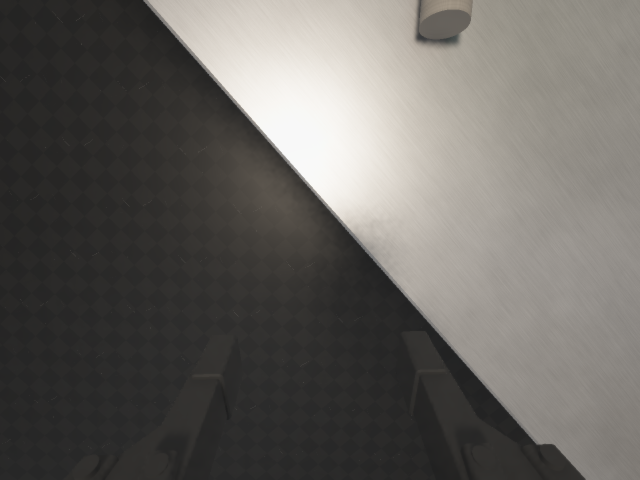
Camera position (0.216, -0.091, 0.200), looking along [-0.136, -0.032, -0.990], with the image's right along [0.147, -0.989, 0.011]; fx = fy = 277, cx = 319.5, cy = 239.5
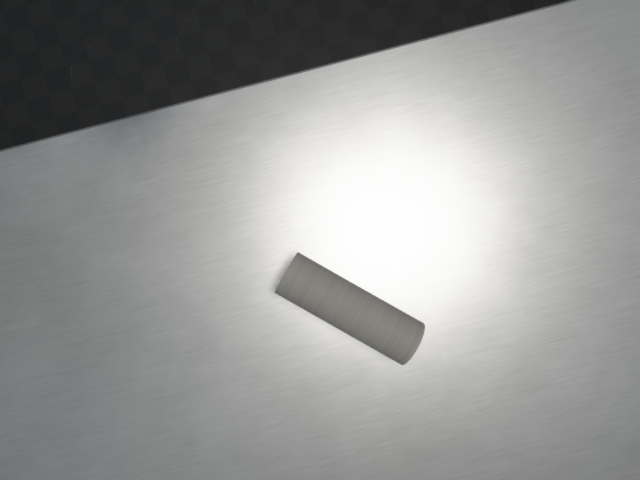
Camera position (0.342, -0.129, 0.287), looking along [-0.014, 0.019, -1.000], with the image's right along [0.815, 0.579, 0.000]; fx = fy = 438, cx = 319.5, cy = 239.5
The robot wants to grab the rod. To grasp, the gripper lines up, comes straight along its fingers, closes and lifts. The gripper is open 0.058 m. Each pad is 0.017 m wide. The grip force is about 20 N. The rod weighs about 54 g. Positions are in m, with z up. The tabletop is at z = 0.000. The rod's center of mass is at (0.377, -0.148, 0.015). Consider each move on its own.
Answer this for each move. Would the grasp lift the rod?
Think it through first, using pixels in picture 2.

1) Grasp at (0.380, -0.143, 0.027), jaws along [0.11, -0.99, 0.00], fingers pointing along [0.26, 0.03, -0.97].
Open fingertips: (335, 350) and (383, 264)
Their height above the table: 0.027 m
Way in: clear.
The fingers overlap it by 0.004 m from their tips.
They meet a corner or a slope.
That's too steep for friction to hold.
Answer: No.

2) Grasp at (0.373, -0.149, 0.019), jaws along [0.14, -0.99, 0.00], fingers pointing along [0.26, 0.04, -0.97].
Open fingertips: (321, 348) and (364, 264)
Their height above the table: 0.019 m
Way in: clear.
The fingers overlap it by 0.013 m from their tips.
Width at the pads: 0.028 m
Once gripped, the pads press on it about 15° from head-on.
Weight: about 54 g
Center of mass: (349, 307)
The pads can hold that.
Answer: Yes.

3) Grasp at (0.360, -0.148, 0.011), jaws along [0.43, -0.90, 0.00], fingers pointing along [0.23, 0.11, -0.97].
Open fingertips: (317, 337) and (333, 247)
Their height above the table: 0.011 m
Way in: clear.
The fingers overlap it by 0.021 m from their tips.
Width at the pads: 0.037 m
Once gripped, the pads press on it head-on.
Weight: about 54 g
Center of mass: (349, 307)
The pads can hold that.
Answer: Yes.

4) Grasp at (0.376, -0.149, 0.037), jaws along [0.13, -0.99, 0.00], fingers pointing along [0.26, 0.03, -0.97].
Open fingertips: (325, 358) and (372, 268)
Their height above the table: 0.037 m
Way in: clear.
Between the pads: nothing. They close 0.006 m short of it.
Answer: No.

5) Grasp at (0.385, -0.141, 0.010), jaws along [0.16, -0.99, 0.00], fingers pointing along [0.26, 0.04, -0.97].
Open fingertips: (344, 346) and (385, 264)
Their height above the table: 0.010 m
Way in: clear.
The fingers overlap it by 0.022 m from their tips.
Width at the pads: 0.028 m
Once gripped, the pads press on it head-on.
Weight: about 54 g
Center of mass: (349, 307)
The pads can hold that.
Answer: Yes.
